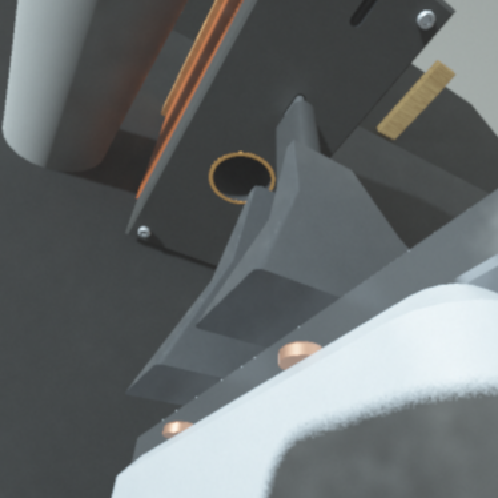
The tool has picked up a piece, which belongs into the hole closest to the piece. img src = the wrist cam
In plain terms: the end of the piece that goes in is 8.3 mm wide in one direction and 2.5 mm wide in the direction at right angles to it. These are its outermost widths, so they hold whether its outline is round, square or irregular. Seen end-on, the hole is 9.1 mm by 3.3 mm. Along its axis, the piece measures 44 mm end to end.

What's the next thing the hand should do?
It's lined up and straight, so slide it straight in.

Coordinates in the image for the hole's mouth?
x=294, y=107

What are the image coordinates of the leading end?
x=294, y=107

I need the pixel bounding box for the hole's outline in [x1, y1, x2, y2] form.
[283, 94, 305, 119]

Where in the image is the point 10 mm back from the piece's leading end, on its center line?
x=295, y=126

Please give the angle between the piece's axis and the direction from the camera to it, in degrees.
29

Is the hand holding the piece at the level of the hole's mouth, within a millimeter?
yes

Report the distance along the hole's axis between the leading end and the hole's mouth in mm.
0.2 mm

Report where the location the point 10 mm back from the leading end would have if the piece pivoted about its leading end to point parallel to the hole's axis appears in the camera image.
x=295, y=126

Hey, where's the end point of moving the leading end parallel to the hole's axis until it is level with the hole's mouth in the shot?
x=294, y=107
